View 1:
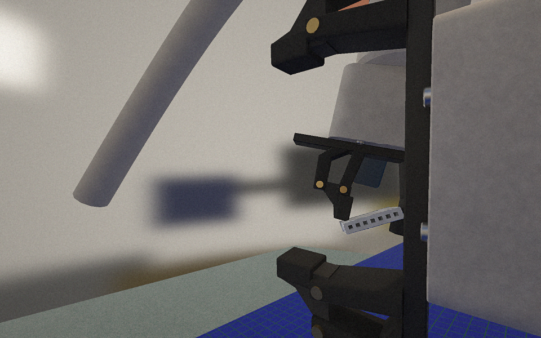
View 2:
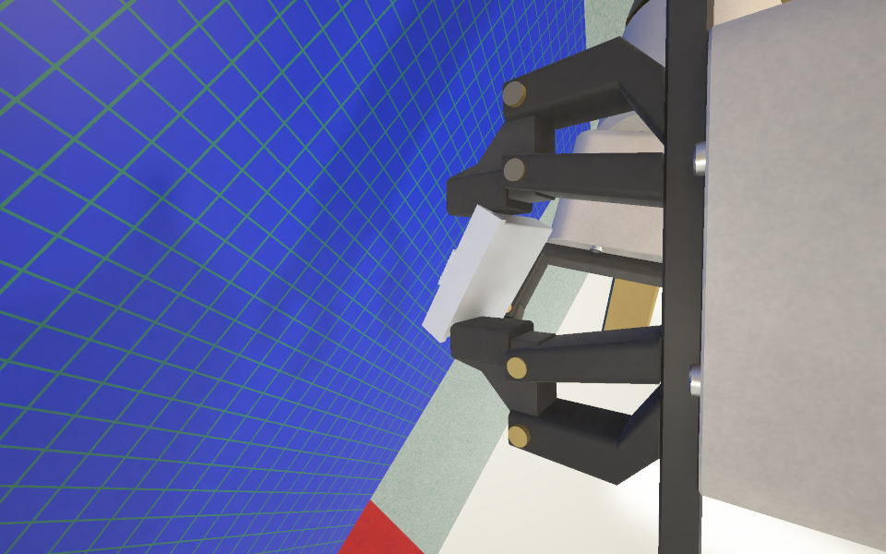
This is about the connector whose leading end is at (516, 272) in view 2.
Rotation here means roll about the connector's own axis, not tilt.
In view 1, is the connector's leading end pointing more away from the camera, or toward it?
Toward
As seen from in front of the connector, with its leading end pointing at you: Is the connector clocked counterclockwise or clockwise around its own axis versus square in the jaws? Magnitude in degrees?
32° counterclockwise
